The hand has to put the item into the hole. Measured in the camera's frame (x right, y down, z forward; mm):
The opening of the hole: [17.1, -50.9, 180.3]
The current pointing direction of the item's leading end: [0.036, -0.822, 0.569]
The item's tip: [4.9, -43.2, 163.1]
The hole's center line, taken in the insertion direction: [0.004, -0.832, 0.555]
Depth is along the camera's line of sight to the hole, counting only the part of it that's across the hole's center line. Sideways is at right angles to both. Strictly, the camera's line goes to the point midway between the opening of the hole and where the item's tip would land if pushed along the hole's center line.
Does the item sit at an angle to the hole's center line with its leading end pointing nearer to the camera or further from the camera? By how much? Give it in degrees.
Further, 1°

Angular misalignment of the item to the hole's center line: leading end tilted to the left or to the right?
Right

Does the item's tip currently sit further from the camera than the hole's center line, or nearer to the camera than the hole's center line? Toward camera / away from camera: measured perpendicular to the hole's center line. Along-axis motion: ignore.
Nearer

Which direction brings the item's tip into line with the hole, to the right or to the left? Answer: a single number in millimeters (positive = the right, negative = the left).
11.1
